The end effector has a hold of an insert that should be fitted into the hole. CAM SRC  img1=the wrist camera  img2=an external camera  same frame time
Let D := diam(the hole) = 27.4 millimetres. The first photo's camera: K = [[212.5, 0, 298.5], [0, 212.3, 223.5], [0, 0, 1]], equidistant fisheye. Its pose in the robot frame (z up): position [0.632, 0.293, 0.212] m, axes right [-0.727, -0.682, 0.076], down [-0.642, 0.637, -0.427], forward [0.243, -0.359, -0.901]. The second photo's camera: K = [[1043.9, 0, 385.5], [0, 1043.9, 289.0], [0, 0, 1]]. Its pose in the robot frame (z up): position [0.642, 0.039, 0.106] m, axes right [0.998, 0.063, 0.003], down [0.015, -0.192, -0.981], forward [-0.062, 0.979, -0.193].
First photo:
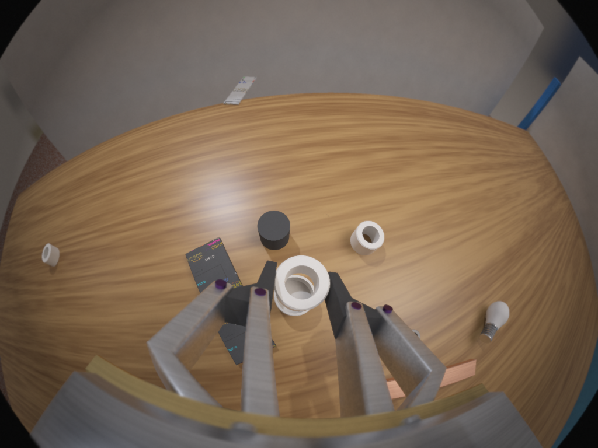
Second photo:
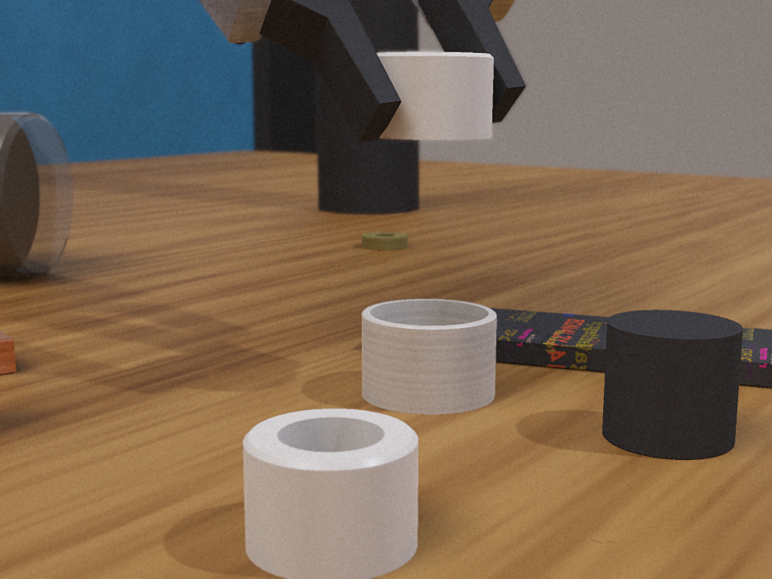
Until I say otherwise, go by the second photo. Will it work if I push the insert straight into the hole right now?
Yes. It's lined up and straight, so guide it straight in.
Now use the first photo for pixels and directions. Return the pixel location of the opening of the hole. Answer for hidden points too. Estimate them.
(295,295)
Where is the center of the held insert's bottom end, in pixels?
(299,287)
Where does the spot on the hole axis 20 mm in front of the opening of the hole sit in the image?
(296,291)
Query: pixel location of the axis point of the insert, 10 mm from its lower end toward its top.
(300,284)
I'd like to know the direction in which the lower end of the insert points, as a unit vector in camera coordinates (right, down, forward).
[-0.07, 0.43, 0.90]
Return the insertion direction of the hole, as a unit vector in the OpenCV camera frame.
[-0.08, 0.43, 0.90]
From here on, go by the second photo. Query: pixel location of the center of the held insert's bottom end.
(430,137)
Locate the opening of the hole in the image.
(429,312)
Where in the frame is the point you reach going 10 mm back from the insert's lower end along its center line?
(431,91)
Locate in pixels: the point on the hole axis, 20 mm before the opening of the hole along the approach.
(430,226)
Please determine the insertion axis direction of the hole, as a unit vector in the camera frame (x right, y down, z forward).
[0.00, 0.98, 0.19]
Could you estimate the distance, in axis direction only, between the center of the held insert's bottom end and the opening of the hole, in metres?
0.0401
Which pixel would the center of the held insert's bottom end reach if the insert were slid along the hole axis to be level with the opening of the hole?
(428,312)
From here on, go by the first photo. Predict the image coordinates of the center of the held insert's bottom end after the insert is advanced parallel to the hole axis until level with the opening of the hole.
(295,295)
